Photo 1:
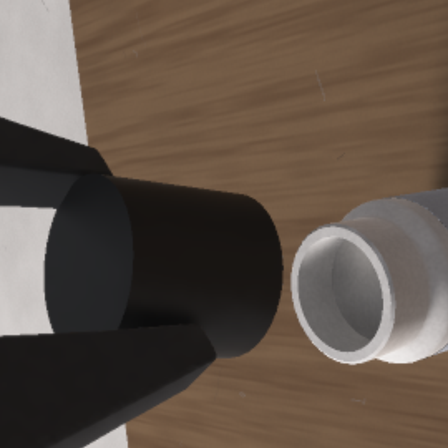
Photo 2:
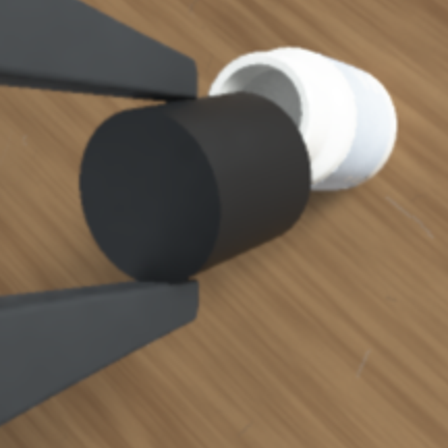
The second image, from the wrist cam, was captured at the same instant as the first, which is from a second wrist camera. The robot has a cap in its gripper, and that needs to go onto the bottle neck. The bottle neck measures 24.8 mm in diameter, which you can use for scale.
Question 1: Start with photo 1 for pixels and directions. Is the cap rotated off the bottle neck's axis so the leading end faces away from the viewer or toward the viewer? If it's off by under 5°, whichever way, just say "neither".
neither

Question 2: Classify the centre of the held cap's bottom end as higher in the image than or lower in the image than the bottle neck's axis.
Higher

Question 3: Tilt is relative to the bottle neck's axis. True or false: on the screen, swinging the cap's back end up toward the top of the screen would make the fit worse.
True

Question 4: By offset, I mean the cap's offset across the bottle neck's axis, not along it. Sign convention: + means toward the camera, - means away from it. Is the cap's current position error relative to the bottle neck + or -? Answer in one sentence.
The error is -.

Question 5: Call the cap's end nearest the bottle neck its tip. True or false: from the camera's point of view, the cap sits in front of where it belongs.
False
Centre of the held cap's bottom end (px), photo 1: (231, 275)
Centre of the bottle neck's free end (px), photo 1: (338, 294)
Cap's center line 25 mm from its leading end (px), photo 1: (100, 266)
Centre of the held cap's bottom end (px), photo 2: (245, 168)
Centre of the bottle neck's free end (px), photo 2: (256, 113)
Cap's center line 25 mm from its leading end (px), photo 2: (157, 194)
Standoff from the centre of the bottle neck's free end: 14.2 mm
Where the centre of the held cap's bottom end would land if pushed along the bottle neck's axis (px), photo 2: (280, 169)
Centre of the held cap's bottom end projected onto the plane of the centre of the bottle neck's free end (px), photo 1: (291, 262)

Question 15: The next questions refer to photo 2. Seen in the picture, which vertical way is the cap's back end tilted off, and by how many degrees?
Down, 12°
